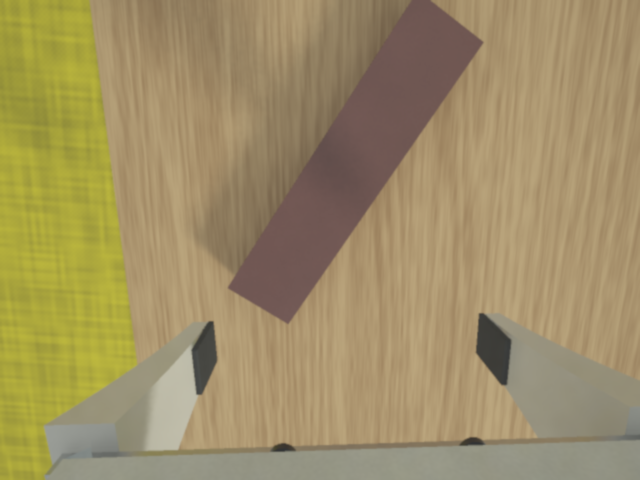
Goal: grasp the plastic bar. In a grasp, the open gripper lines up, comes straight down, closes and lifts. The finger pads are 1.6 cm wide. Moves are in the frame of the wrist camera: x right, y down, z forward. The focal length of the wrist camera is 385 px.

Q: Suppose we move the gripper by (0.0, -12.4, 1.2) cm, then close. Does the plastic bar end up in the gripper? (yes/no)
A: no

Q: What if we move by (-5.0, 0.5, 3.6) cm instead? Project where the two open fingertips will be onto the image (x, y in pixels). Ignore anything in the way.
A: (127, 330) and (334, 324)

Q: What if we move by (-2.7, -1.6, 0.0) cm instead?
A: (140, 297) and (401, 289)

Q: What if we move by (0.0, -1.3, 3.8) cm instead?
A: (238, 290) and (442, 284)

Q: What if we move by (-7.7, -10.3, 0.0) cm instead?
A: (0, 53) and (262, 47)

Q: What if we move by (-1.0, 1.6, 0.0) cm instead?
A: (187, 386) and (448, 378)
